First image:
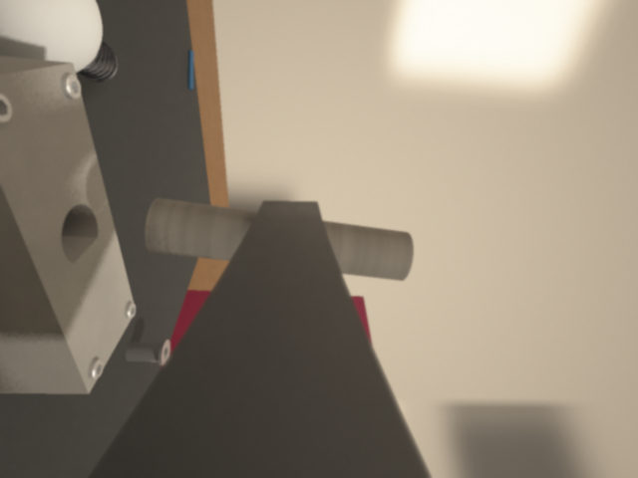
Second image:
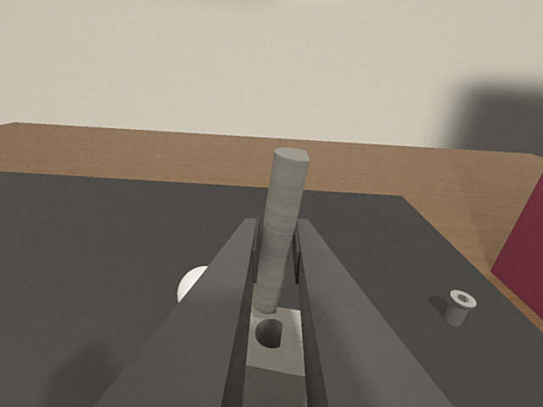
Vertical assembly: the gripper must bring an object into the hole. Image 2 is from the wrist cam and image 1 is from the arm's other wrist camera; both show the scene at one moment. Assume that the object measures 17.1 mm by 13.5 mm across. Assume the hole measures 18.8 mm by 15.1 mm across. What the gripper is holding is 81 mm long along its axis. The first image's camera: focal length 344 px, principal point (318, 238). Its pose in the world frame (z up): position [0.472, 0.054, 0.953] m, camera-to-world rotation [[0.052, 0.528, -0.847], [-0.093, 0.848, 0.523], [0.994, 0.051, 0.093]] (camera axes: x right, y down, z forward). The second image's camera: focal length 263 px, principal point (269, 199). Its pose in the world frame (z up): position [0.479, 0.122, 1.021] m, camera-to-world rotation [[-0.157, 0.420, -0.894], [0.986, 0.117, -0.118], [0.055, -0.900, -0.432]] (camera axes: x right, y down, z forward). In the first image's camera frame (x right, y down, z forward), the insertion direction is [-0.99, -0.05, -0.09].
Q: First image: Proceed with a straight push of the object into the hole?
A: Not yet. Tilt the object's tail end 4° toward the top of the picture and 3° to the near side, pivoting on its leading end. Turn it 7° clockwise, as seen from its tail end. Shift the object 4.1 mm toward the bottom of the picture and 1.0 mm to the far side. Then slide it straight in.
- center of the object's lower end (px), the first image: (155, 225)
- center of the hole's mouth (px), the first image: (81, 234)
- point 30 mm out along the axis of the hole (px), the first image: (181, 239)
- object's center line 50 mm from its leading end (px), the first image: (313, 245)
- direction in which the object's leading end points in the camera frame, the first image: [-0.98, -0.13, -0.14]
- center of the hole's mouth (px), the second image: (271, 332)
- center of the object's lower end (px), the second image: (267, 301)
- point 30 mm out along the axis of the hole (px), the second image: (275, 293)
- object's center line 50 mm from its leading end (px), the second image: (282, 221)
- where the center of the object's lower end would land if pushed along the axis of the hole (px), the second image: (265, 329)
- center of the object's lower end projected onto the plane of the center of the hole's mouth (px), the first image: (80, 221)
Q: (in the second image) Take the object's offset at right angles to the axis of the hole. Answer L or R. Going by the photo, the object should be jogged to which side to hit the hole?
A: R
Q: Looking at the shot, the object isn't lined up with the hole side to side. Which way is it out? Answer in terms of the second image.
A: Left
